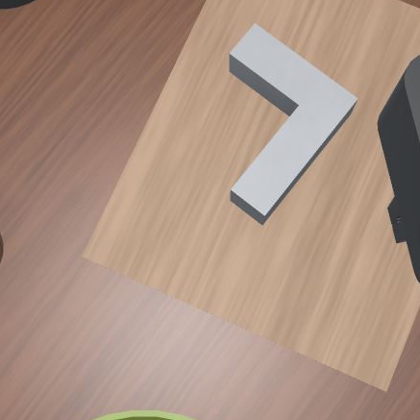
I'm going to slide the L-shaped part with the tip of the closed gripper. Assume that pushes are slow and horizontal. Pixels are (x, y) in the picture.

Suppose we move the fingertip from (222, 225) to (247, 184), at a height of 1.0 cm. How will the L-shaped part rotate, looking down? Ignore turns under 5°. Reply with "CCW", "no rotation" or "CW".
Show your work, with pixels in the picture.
In the picture, it goes mostly up.
The center of mass is at (286, 121).
The push's line passes through the center of mass.
Pushing up, through the center of mass, slides it with almost no turn.
Answer: no rotation
